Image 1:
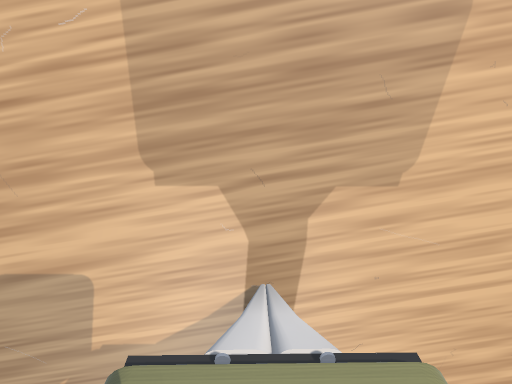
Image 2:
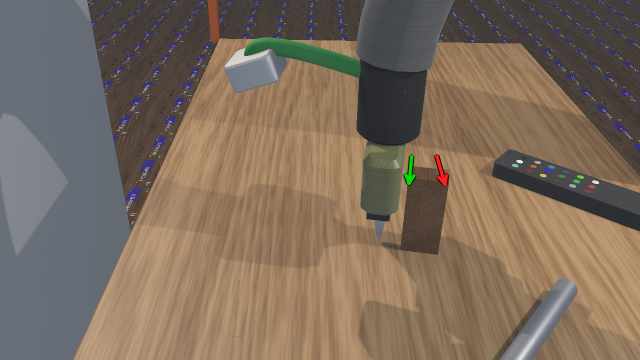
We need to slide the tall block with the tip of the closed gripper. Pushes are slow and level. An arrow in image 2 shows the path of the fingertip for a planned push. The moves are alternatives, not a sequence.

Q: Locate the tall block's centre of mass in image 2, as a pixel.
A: (423, 211)

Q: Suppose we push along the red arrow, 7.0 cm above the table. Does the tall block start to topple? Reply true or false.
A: true

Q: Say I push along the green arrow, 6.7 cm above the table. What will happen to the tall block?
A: It starts to tip over.
